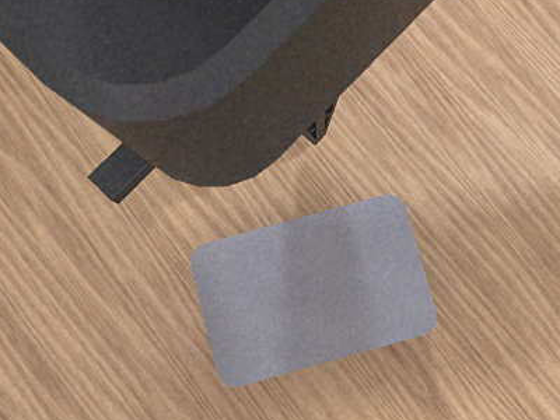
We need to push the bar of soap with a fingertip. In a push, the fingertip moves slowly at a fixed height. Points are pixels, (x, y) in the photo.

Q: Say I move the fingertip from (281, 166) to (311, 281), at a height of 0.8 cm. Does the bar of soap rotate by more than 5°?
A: No
